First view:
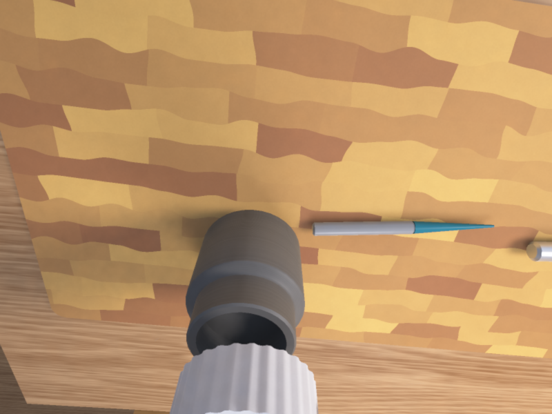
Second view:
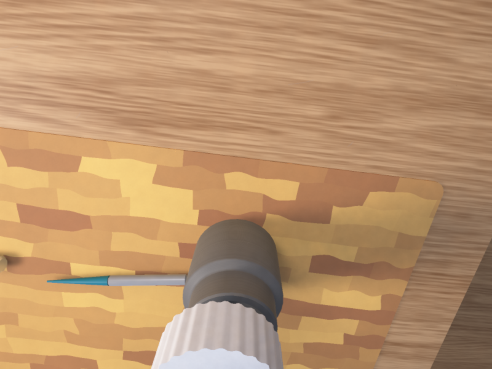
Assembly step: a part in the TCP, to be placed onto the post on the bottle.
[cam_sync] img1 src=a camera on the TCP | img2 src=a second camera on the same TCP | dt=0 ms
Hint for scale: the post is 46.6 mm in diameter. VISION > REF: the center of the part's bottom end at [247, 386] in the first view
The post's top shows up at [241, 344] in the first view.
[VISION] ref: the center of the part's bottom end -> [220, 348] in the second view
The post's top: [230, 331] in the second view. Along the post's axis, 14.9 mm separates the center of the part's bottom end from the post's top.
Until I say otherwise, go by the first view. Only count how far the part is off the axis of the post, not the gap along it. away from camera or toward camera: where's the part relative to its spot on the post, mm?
away from camera, 5.3 mm
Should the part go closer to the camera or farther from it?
Closer
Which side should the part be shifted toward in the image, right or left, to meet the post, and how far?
Left, 4.1 mm
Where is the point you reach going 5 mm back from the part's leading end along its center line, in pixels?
[246, 399]
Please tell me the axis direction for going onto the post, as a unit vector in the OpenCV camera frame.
[0.00, -0.50, 0.87]
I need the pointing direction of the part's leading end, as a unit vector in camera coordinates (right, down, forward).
[0.00, -0.52, 0.85]
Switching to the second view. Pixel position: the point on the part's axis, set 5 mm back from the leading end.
[219, 359]
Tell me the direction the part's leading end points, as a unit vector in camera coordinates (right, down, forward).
[0.00, -0.35, 0.94]
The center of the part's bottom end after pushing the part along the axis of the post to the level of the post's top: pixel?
[223, 322]
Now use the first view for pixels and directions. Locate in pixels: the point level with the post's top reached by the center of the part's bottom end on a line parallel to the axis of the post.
[250, 353]
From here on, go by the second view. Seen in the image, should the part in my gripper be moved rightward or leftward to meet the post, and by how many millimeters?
Rightward, 4.0 mm
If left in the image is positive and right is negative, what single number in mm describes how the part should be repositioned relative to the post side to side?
-4.0 mm
